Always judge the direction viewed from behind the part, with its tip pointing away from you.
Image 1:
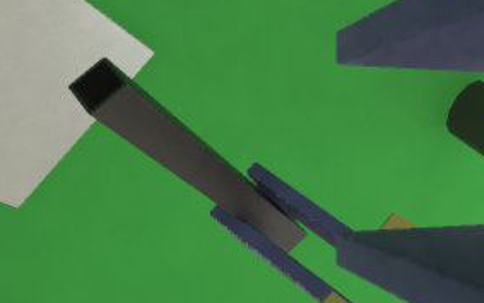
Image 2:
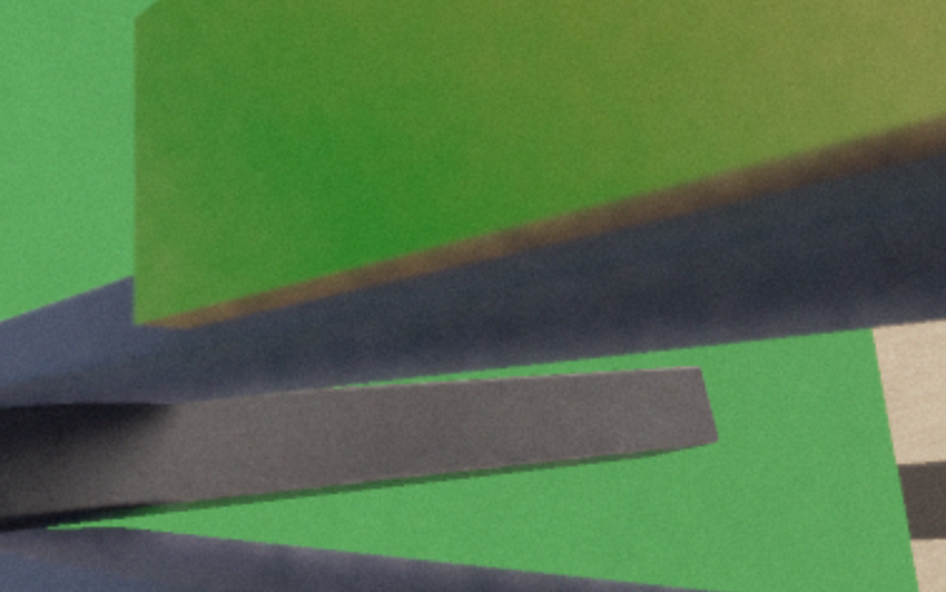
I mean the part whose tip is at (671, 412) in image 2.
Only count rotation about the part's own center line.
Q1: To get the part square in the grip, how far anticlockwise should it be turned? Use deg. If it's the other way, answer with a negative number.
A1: -11
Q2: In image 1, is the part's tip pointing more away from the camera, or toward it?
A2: toward
